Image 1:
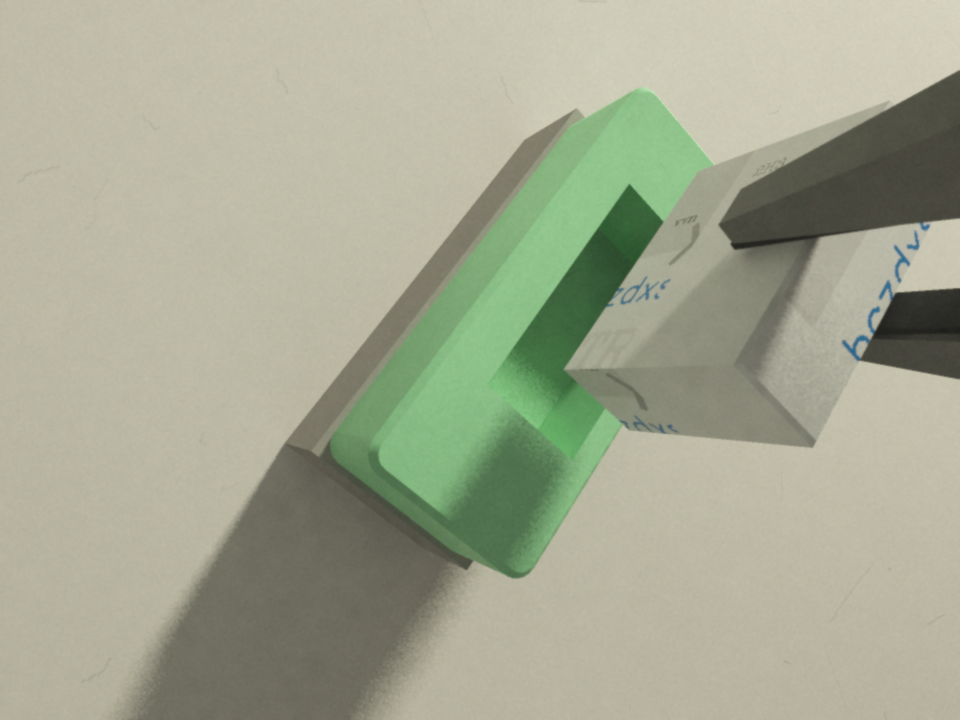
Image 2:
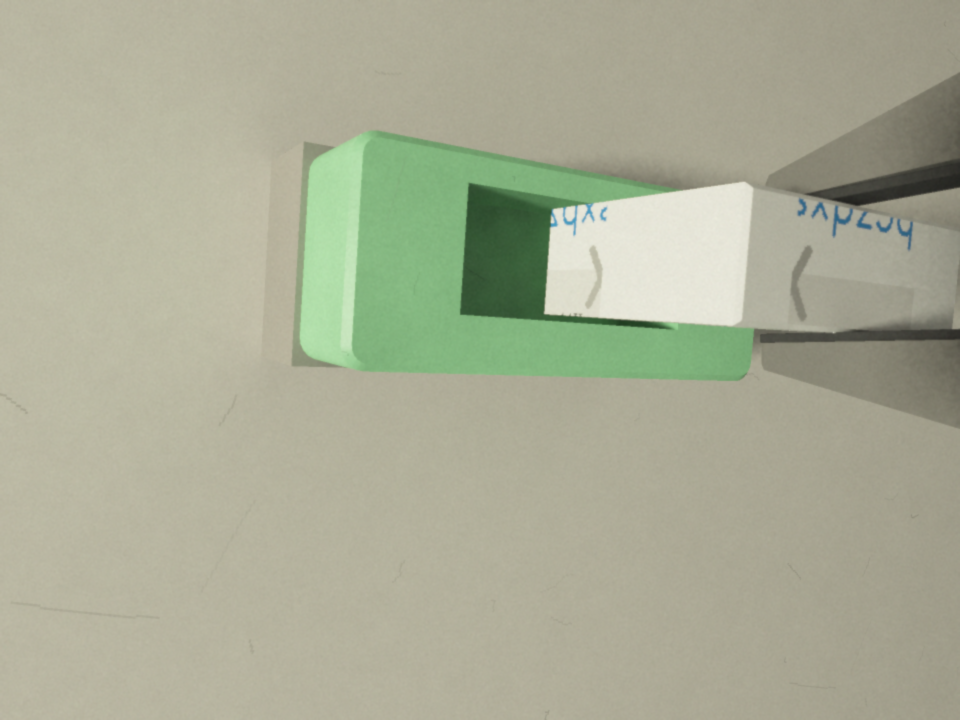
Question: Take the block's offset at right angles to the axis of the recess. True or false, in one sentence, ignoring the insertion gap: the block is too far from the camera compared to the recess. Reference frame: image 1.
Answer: False, it is not too far from the camera.
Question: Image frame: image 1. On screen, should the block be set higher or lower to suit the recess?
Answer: lower
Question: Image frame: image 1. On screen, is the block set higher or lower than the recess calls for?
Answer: higher
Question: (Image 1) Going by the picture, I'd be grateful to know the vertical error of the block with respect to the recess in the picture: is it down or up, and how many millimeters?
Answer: Up, 2.2 mm
